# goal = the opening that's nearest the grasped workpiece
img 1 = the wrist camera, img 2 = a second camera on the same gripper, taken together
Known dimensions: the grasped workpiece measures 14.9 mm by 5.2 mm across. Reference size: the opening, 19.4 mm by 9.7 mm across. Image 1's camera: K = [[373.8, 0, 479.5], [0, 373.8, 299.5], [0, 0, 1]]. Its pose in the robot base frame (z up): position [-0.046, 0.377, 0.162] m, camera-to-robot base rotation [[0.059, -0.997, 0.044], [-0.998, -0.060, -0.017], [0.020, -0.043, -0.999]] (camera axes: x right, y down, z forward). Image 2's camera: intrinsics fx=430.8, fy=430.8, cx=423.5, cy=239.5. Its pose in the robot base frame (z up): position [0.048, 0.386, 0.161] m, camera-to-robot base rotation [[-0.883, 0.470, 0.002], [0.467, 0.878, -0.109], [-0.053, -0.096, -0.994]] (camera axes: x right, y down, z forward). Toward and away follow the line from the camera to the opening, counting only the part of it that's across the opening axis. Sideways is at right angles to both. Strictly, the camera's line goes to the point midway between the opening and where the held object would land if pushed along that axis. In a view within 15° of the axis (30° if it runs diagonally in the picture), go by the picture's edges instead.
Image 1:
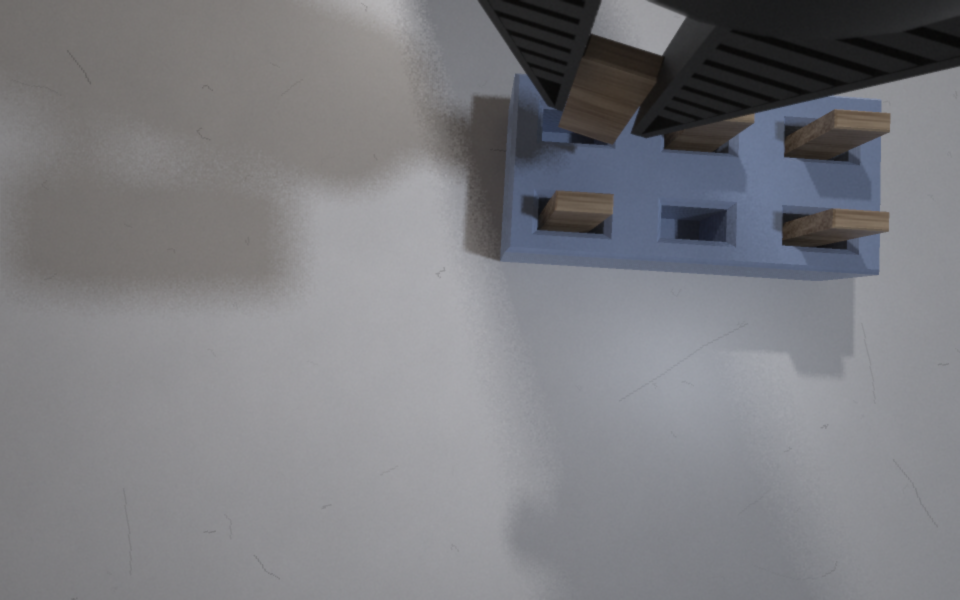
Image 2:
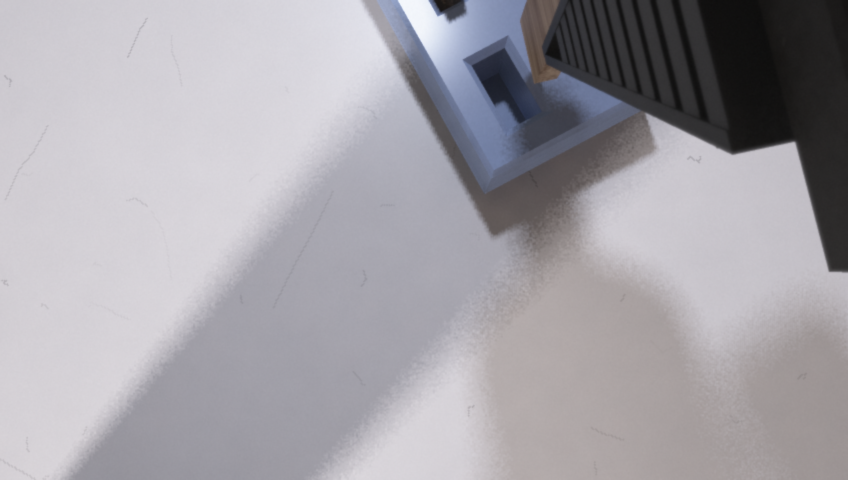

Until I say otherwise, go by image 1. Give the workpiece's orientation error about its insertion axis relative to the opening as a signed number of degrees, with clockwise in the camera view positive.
16°
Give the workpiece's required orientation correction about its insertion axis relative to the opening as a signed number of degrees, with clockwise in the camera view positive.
-16°
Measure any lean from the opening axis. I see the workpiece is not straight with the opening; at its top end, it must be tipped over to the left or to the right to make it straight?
It must be tipped to the right.
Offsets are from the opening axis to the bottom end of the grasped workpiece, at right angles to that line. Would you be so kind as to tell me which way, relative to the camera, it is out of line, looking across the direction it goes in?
Toward the camera
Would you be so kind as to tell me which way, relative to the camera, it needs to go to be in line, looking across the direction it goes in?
Away from the camera
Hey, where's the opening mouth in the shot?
(577, 124)
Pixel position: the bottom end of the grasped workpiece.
(588, 127)
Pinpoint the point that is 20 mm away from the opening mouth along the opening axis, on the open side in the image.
(600, 80)
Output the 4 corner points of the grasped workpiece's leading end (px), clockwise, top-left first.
(564, 109), (618, 127), (612, 145), (557, 127)
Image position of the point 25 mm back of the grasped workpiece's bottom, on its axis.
(621, 61)
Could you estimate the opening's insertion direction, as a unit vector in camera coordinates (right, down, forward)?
[-0.02, 0.04, 1.00]
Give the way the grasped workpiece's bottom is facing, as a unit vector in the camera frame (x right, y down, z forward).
[0.03, 0.05, 1.00]
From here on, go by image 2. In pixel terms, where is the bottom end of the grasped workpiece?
(537, 50)
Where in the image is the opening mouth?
(507, 85)
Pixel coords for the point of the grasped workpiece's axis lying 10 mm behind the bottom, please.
(549, 26)
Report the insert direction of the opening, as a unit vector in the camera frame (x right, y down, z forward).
[0.05, 0.10, 0.99]
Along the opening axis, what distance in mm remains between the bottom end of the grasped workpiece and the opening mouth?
10.4 mm
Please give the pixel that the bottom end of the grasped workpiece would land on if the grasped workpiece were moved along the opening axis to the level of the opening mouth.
(529, 72)
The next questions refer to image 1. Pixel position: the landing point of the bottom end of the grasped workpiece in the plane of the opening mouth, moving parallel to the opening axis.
(577, 145)
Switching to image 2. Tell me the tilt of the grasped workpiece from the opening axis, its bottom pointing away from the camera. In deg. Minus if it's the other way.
2
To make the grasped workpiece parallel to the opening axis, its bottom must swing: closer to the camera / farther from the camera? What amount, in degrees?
Closer, 2 degrees
